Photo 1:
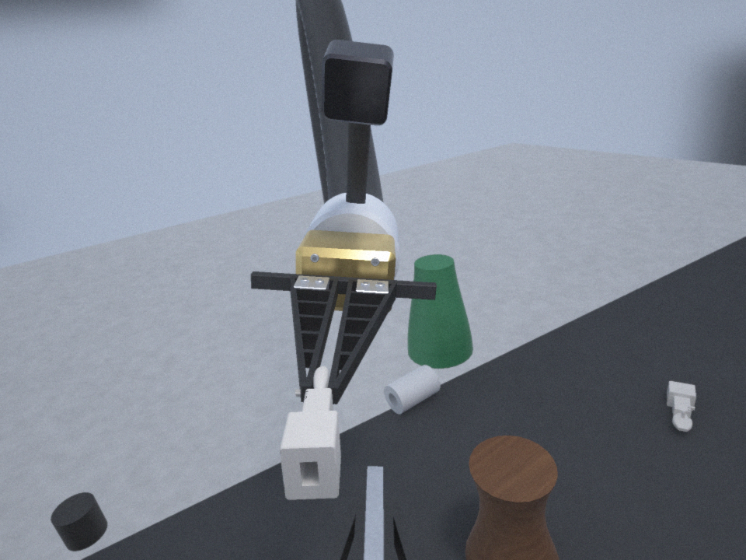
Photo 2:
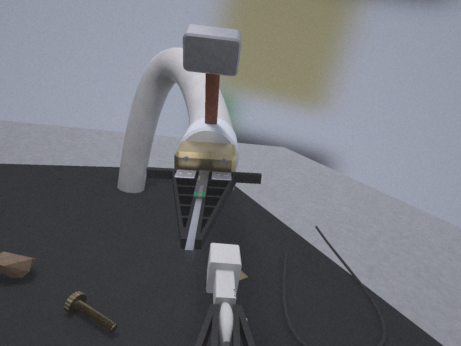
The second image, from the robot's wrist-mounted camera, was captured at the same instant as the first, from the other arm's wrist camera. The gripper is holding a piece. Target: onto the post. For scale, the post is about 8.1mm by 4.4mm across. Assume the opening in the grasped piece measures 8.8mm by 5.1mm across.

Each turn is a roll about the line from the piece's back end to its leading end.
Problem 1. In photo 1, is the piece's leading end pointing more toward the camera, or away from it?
Toward
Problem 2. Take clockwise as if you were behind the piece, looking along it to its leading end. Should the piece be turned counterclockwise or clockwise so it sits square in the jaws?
Counterclockwise
